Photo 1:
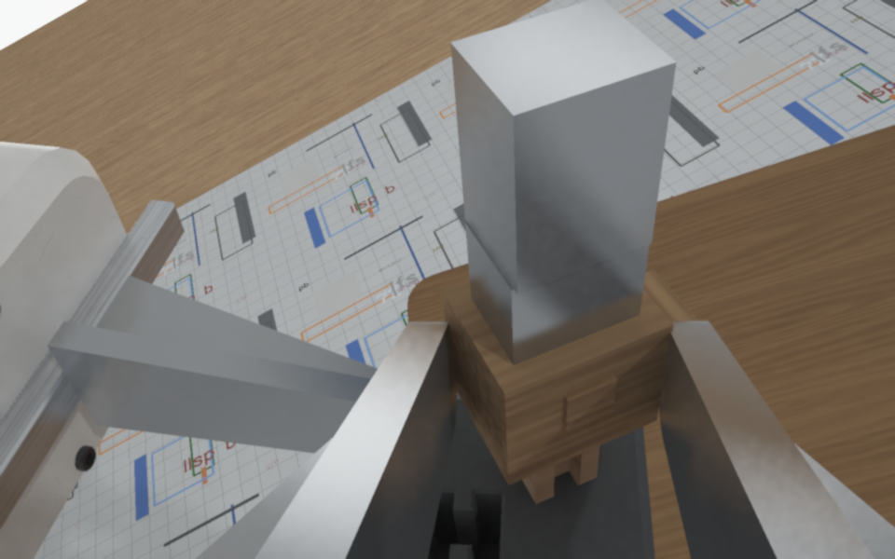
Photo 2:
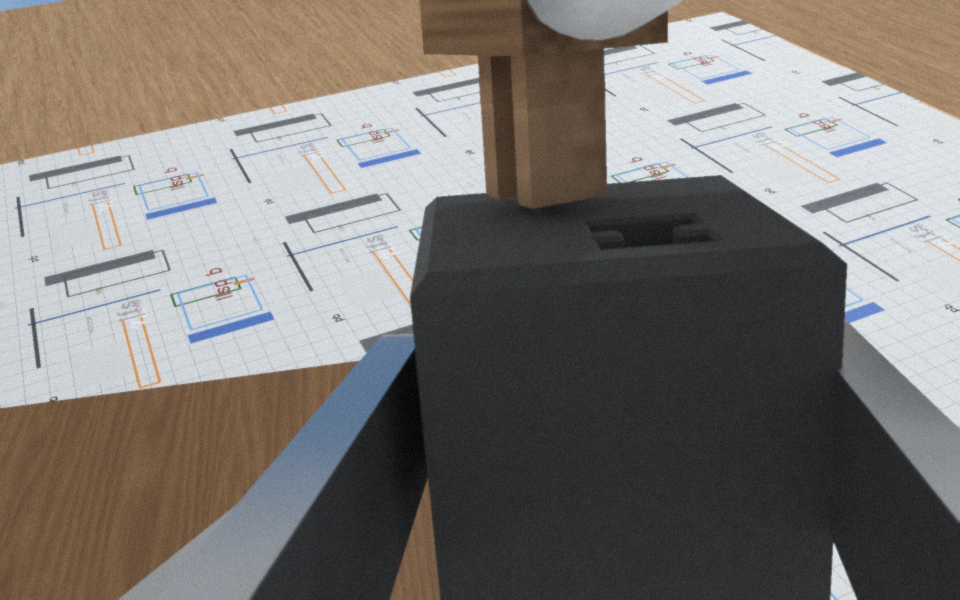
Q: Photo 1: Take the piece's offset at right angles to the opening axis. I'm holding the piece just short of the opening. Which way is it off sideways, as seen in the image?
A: Right.
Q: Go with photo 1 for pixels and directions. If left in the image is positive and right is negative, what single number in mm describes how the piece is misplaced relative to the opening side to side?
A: -11.9 mm
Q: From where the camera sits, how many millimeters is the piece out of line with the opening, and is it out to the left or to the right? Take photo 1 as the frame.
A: 11.9 mm, to the right
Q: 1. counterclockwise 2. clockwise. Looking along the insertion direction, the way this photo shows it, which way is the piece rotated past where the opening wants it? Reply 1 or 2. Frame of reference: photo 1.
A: 1
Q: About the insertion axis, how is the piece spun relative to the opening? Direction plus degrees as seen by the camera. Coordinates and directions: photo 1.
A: CCW 28°
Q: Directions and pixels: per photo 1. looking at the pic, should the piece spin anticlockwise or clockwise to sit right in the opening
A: clockwise
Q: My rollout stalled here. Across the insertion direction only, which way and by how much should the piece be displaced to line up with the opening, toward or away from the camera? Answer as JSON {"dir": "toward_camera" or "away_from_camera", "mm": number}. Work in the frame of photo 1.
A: {"dir": "toward_camera", "mm": 7.3}
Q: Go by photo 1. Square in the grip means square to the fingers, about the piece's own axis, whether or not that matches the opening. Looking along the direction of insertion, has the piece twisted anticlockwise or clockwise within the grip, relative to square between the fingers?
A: anticlockwise
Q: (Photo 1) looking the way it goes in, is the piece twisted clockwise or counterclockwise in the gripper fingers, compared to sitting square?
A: counterclockwise
